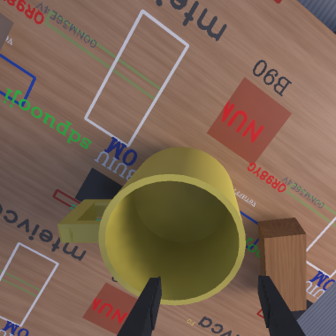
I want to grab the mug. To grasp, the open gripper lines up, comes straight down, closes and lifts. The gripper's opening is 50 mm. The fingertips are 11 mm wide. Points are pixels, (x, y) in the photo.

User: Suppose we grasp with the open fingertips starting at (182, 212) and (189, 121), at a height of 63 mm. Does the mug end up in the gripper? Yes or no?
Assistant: Yes
